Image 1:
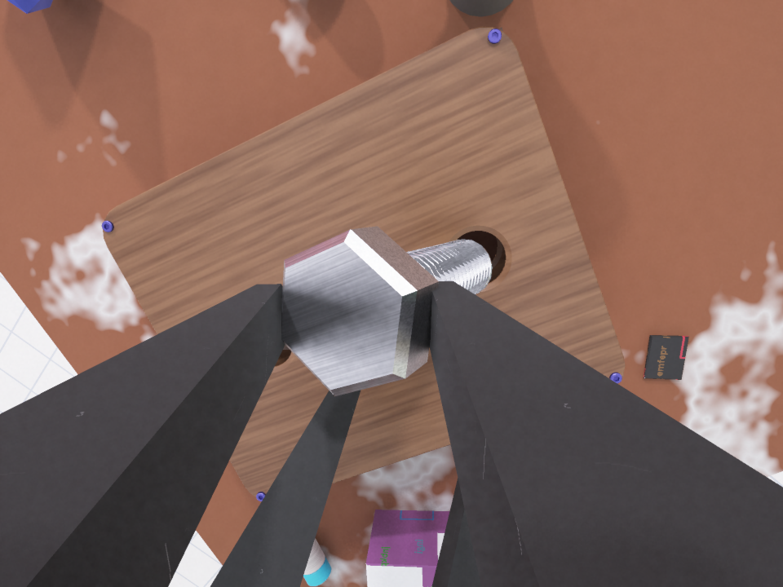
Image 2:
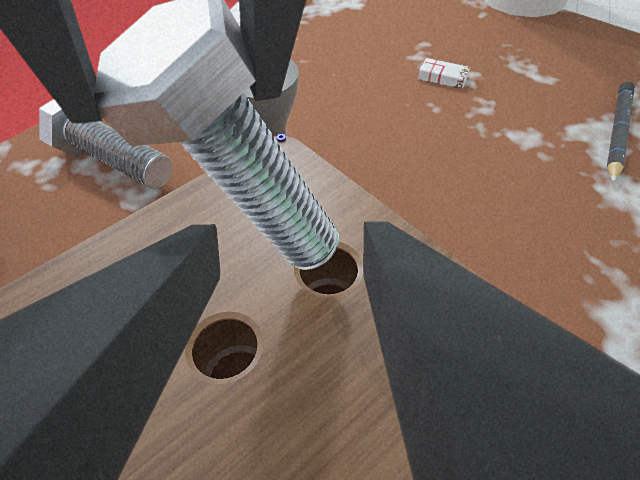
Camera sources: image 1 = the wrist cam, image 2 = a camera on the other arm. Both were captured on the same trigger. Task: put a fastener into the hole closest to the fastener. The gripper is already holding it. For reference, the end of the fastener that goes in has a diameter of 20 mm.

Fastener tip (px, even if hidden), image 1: (464, 267)
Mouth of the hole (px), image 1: (477, 259)
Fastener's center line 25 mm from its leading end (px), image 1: (438, 278)
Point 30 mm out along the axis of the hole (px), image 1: (484, 278)
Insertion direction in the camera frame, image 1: [0.09, -0.27, 0.96]
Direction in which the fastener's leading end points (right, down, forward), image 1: [0.46, -0.19, 0.87]
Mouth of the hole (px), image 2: (328, 267)
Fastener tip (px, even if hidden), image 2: (312, 245)
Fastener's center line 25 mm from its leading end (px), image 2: (278, 201)
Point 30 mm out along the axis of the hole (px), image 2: (327, 212)
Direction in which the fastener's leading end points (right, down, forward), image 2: [0.39, 0.52, 0.76]
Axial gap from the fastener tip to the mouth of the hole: 1.53 cm
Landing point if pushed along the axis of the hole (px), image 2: (314, 271)
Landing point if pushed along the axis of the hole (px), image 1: (462, 258)
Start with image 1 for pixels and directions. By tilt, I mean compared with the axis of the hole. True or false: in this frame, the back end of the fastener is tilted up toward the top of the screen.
True
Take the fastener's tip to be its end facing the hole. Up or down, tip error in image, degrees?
Down 3°
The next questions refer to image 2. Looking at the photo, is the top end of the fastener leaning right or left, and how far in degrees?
Left, 22°
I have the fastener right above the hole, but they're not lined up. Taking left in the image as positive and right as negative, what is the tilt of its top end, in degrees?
22°
